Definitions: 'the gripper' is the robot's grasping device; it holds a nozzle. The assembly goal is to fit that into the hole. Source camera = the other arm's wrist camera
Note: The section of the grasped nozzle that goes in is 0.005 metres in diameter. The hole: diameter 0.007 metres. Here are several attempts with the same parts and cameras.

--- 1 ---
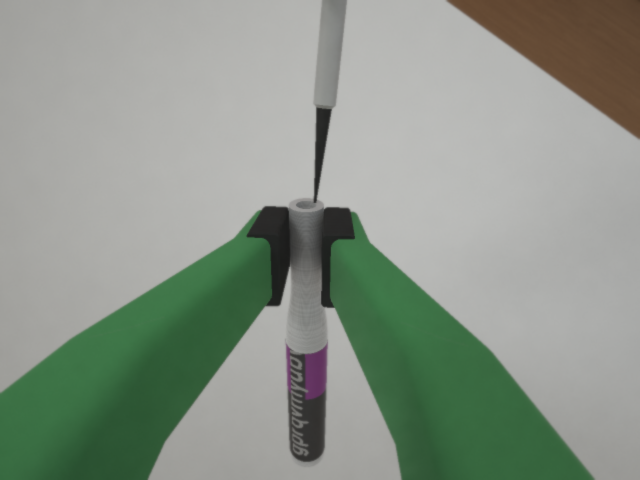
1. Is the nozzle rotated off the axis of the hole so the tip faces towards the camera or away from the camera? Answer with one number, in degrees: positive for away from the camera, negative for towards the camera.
-5
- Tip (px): (315, 202)
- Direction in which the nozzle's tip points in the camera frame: [-0.10, 0.92, 0.39]

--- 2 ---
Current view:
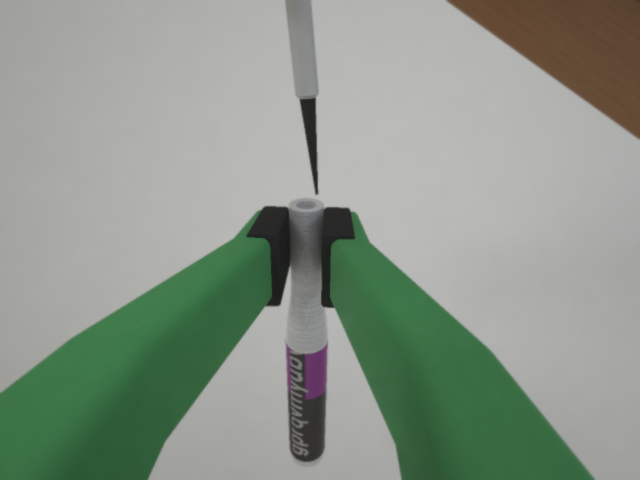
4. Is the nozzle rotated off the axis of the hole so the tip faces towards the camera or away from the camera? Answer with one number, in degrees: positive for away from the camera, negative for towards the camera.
-2
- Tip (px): (316, 194)
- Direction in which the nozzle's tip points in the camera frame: [0.09, 0.89, 0.45]

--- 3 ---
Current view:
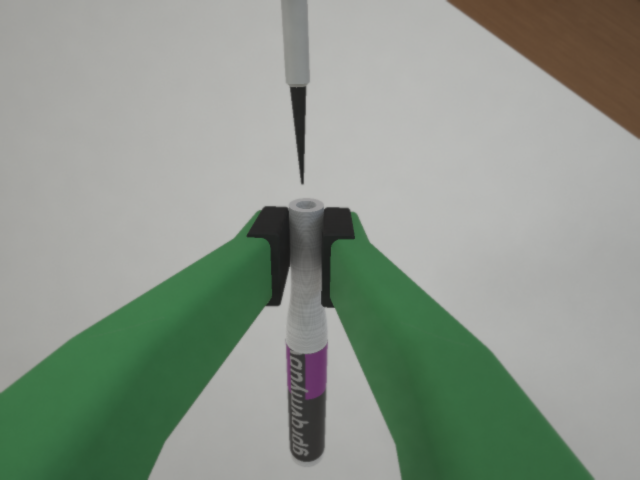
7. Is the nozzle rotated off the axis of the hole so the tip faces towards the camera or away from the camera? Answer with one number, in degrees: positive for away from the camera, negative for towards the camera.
+2
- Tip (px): (302, 184)
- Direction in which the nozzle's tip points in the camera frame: [0.02, 0.86, 0.50]

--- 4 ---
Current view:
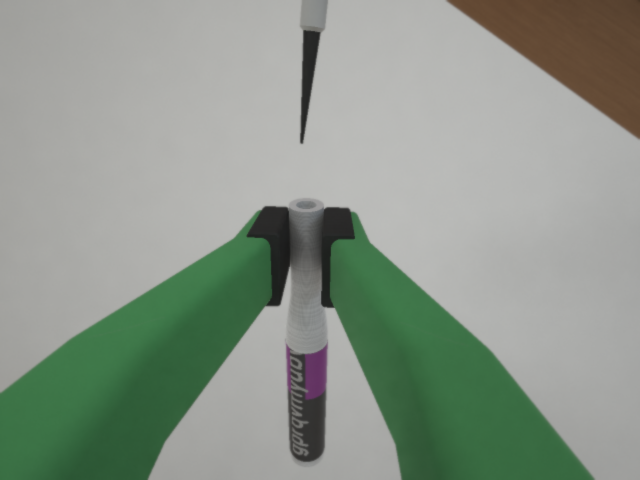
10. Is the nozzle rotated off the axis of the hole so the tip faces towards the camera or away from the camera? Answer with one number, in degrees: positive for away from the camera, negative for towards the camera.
-6
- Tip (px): (301, 143)
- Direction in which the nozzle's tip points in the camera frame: [-0.11, 0.92, 0.38]

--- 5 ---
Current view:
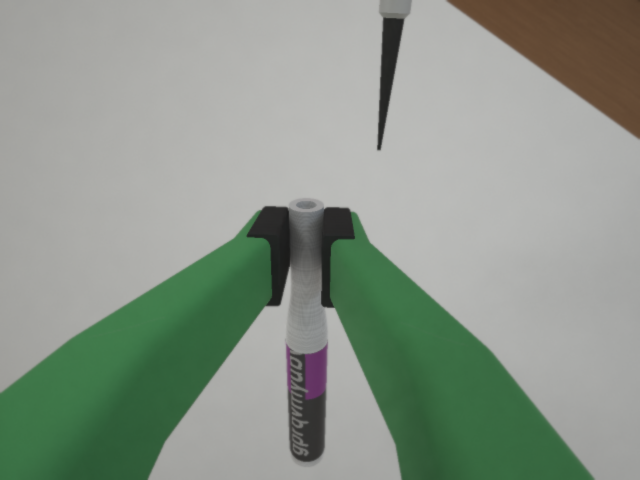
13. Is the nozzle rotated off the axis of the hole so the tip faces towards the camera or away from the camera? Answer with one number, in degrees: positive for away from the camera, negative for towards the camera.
+1
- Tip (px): (378, 150)
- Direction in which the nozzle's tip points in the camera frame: [-0.04, 0.87, 0.50]

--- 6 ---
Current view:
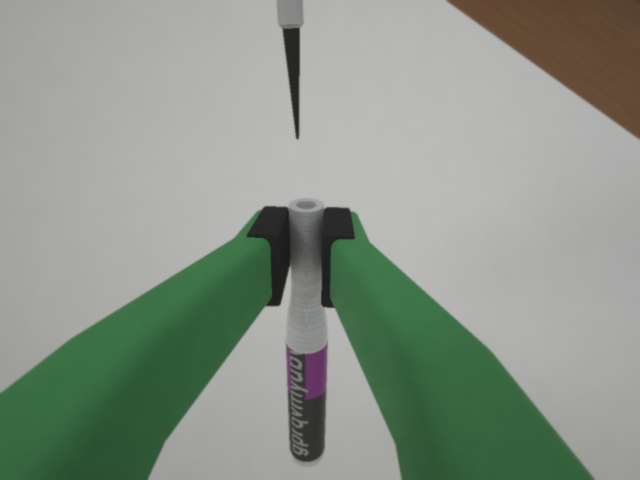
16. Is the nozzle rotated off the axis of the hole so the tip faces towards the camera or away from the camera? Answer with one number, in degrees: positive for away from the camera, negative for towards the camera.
0
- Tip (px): (297, 139)
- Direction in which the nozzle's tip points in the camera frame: [0.03, 0.88, 0.48]

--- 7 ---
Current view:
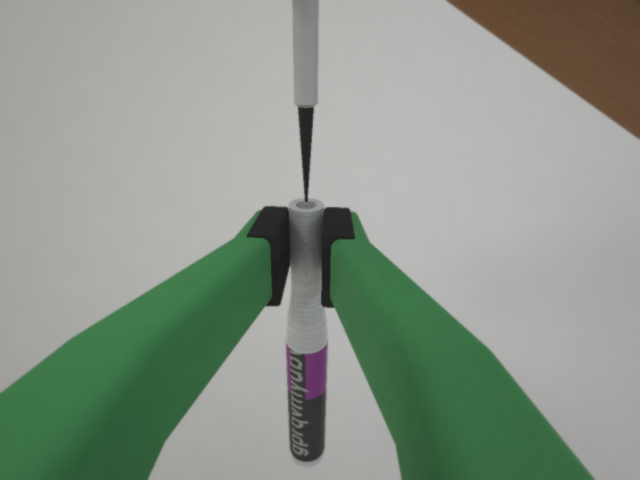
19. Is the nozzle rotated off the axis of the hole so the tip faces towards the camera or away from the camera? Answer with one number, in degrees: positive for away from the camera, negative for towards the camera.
0
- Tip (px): (306, 201)
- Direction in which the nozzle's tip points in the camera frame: [-0.01, 0.88, 0.48]

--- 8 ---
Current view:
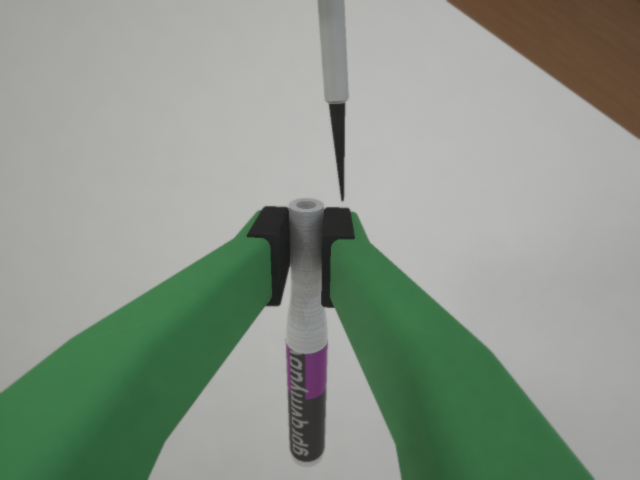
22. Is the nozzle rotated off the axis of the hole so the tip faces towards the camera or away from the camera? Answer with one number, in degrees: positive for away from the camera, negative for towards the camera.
-1
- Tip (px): (342, 200)
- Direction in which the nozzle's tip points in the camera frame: [0.08, 0.89, 0.46]
